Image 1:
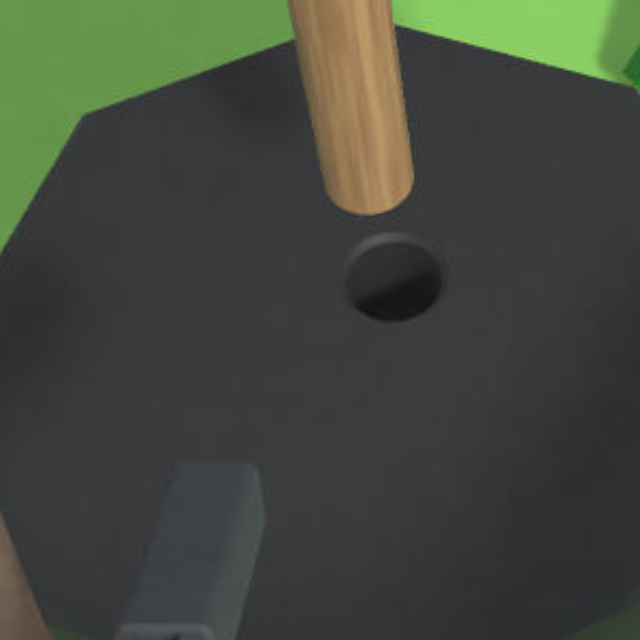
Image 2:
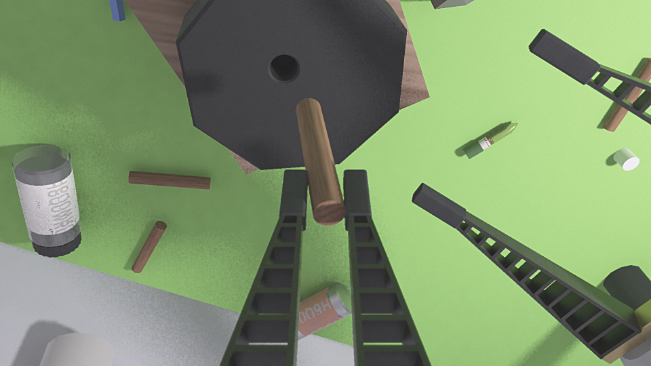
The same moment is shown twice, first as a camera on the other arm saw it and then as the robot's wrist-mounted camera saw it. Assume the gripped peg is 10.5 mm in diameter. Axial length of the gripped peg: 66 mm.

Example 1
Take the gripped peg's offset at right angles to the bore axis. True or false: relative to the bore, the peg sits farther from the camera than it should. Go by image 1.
False
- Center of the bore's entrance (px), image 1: (393, 277)
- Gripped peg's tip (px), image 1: (368, 178)
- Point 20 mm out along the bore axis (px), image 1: (378, 186)
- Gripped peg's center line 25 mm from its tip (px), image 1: (344, 31)
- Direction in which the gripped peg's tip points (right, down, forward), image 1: [-0.03, 0.45, 0.89]
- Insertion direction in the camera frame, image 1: [-0.02, 0.46, 0.89]
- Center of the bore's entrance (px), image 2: (284, 68)
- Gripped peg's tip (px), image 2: (308, 109)
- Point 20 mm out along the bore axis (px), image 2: (286, 88)
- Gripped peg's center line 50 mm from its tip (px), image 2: (323, 182)
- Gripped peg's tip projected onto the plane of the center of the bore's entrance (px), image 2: (302, 74)
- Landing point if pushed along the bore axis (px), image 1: (395, 332)
